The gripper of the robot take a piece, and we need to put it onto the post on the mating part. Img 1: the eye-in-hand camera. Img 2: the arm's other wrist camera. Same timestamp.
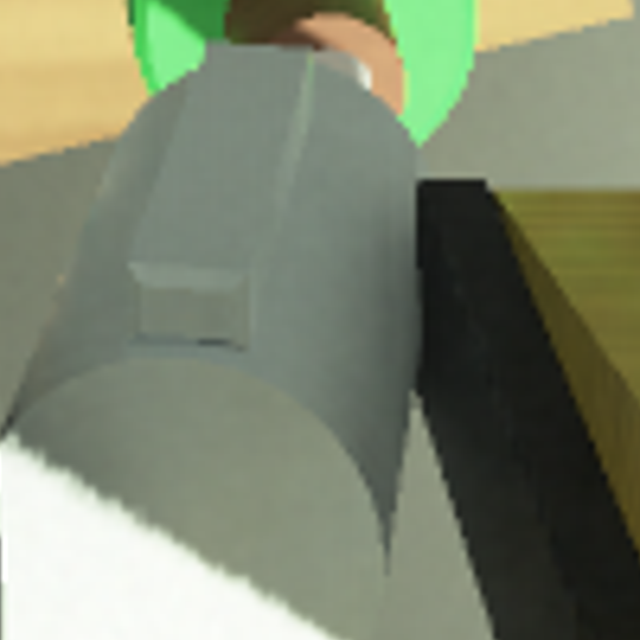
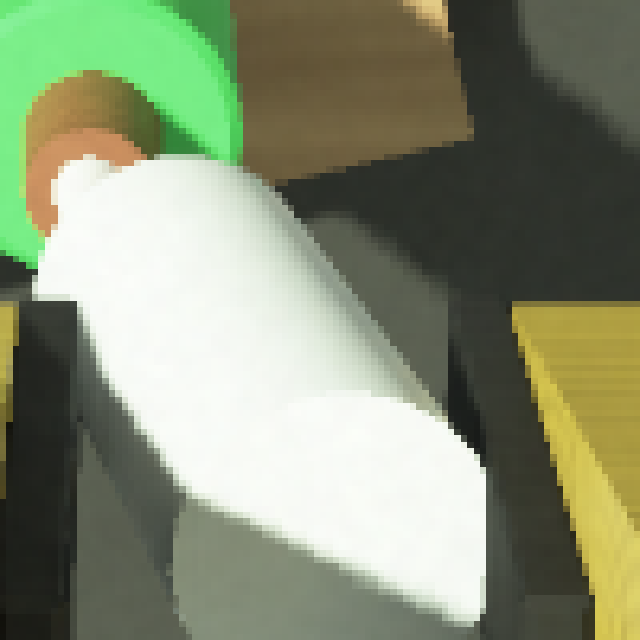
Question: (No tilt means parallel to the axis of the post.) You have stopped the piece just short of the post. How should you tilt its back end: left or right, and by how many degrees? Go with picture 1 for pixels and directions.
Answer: Right, 10°
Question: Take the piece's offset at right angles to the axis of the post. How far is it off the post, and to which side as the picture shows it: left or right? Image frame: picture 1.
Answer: 3.5 mm to the left
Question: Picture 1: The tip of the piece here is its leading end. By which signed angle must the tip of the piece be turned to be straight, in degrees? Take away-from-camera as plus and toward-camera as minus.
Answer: -3°
